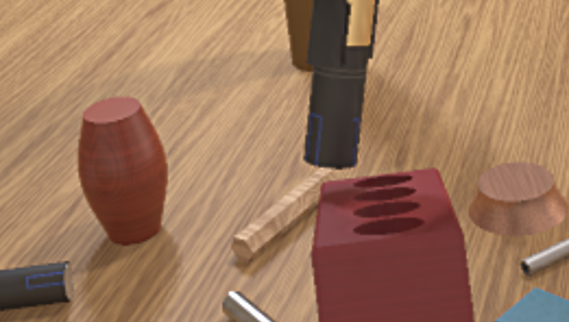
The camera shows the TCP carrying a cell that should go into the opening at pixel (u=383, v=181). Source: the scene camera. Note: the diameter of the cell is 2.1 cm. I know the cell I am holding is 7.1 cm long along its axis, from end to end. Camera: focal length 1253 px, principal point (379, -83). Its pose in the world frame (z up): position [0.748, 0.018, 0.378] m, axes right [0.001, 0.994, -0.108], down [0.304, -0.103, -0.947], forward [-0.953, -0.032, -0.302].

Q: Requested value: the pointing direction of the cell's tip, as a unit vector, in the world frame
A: [0.24, -0.21, -0.95]

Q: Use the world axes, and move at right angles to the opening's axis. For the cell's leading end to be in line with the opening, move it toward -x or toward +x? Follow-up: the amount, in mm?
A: Can't tell exactly from this view: somewhere between 22.0 mm -x and 1.0 mm -x. A closer look or another angle would help.

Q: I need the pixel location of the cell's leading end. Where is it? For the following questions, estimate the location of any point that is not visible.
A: (329, 162)

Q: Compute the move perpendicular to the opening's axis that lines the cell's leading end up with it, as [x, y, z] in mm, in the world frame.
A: [-7.9, 19.3, -2.4]

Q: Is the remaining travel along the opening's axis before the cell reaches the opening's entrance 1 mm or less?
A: No

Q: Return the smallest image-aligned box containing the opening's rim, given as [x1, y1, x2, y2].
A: [353, 174, 412, 187]

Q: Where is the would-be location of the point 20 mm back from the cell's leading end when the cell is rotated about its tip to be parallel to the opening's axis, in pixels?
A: (323, 111)

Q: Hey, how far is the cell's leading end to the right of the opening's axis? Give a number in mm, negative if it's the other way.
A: -19.8

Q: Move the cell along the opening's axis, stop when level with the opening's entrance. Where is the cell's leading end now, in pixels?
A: (333, 190)

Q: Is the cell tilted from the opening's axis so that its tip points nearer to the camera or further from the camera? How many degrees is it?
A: 5.9° further

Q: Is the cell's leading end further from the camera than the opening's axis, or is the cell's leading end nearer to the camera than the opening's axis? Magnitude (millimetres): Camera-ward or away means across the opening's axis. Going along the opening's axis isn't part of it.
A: Hard to tell from this view: probably between 20.0 mm nearer and 0.0 mm. A closer look or another angle would help.

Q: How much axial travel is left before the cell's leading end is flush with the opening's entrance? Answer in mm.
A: 11.2 mm

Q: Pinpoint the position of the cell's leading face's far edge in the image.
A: (330, 155)

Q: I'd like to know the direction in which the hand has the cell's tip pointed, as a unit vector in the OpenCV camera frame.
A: [-0.11, 0.99, 0.06]

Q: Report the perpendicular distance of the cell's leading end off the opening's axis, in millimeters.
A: 21.0
